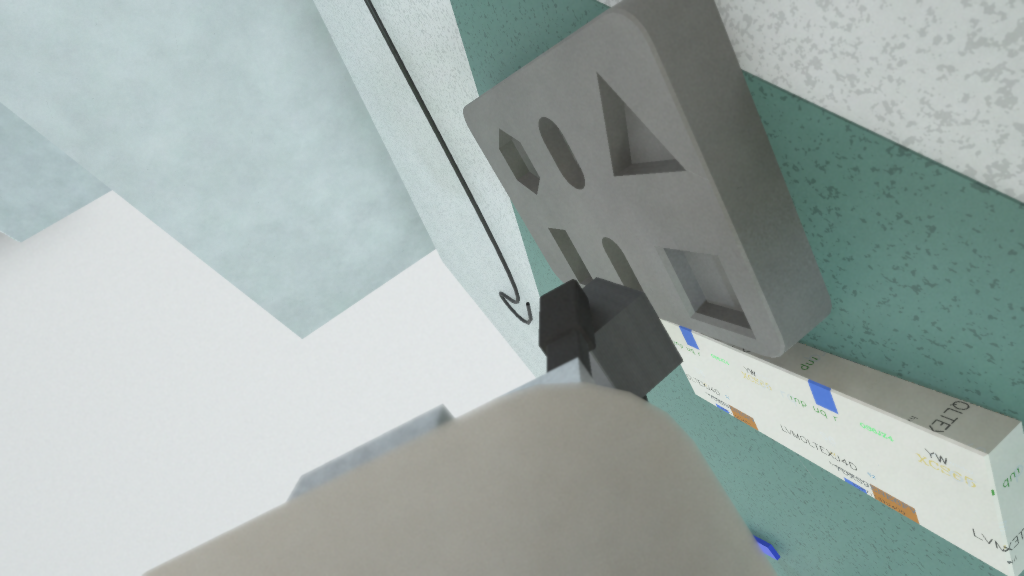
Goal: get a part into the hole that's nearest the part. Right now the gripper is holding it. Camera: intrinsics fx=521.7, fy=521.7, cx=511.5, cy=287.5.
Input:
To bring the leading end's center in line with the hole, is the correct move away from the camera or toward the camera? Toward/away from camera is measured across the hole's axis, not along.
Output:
away
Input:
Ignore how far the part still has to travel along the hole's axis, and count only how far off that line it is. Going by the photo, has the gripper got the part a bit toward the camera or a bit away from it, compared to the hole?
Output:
A bit toward the camera, 2.6 mm.
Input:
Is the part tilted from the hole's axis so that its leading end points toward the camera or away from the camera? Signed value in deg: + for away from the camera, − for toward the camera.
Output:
-1
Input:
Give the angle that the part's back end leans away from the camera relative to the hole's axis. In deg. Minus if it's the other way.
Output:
1
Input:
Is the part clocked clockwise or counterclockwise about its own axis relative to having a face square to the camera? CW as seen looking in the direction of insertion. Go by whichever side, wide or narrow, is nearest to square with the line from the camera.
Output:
clockwise
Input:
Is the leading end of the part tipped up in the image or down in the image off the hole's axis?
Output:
up
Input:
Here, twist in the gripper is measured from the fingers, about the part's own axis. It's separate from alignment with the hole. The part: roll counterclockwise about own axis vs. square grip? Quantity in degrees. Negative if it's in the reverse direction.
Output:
-2
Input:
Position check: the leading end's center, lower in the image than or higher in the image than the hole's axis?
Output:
higher
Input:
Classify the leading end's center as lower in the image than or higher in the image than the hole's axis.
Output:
higher
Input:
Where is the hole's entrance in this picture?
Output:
(702, 290)
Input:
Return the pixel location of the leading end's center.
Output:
(638, 316)
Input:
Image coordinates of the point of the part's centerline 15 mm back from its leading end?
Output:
(600, 349)
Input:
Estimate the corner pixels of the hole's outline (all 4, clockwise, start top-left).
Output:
(659, 250), (715, 259), (750, 333), (691, 315)
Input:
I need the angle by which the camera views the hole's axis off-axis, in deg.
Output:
64 deg
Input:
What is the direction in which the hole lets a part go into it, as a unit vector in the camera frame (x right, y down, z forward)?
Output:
[0.80, -0.57, 0.18]
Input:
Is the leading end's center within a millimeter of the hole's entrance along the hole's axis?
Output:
no
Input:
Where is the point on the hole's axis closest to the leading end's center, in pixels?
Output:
(648, 332)
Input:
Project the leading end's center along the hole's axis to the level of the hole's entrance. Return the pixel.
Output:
(693, 274)
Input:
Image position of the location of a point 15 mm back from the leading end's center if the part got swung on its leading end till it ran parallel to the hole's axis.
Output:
(599, 347)
